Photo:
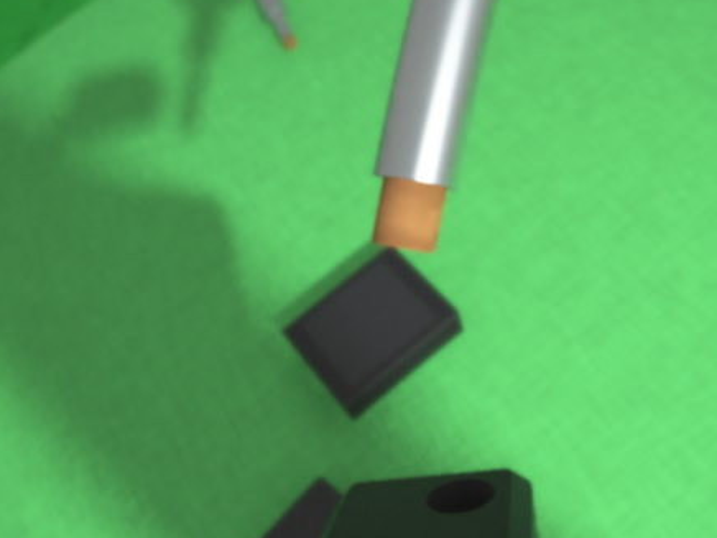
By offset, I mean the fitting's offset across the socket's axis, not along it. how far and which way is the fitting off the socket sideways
1.5 mm left
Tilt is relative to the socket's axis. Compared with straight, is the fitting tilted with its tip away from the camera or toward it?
It's tilted with its tip toward the camera.
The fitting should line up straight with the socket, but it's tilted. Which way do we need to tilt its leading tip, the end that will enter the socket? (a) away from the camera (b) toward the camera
a
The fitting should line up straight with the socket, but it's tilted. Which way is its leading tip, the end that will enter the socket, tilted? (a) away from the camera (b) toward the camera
b
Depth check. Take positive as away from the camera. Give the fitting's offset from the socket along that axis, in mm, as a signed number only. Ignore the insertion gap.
+5.1
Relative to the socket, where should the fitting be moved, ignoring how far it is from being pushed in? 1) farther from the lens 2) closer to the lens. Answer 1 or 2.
2
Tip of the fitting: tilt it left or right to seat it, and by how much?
Right by 20°
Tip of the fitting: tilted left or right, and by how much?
Left by 20°
